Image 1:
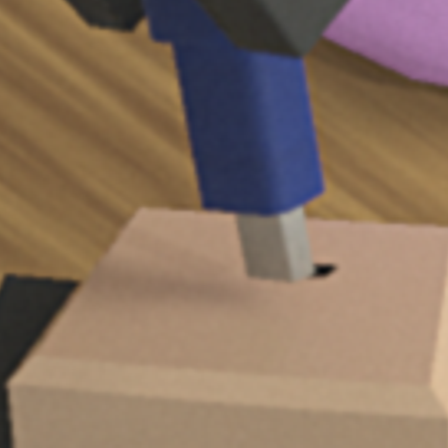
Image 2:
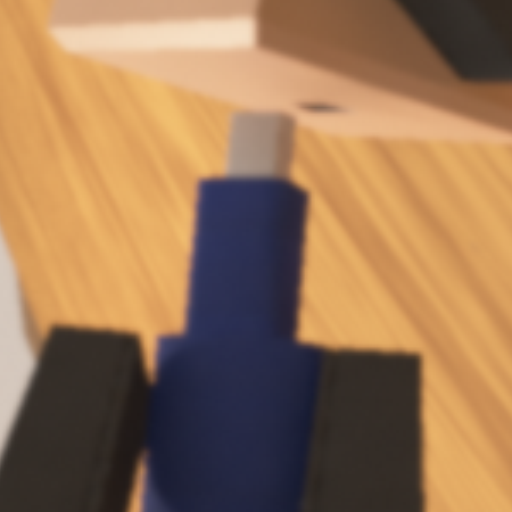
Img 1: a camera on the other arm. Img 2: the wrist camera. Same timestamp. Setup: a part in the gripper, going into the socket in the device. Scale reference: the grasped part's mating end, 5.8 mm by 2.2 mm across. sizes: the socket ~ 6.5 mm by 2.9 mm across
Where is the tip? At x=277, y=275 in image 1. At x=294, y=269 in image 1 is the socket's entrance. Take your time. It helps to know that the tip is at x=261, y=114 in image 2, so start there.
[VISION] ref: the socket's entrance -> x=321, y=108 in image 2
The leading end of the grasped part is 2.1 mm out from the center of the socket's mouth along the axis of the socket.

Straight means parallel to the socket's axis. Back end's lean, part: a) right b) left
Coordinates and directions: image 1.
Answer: b

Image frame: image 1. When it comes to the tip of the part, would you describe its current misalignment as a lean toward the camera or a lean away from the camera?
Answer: Toward

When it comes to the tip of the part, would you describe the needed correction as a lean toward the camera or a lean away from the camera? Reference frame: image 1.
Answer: Away

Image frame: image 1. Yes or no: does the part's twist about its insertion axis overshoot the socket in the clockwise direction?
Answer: Yes

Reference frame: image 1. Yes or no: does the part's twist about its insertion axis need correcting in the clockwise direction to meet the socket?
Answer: No

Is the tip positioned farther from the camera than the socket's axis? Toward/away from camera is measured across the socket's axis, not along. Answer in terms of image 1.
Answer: no

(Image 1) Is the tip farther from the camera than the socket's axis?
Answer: no
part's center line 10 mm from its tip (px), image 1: x=254, y=150
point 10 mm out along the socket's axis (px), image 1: x=294, y=150
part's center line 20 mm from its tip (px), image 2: x=239, y=352
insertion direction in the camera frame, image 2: [0.18, -0.96, 0.20]
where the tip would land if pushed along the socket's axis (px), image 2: x=266, y=90
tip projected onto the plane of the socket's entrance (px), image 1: x=278, y=300

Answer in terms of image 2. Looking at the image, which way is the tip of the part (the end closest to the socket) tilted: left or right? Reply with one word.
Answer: left
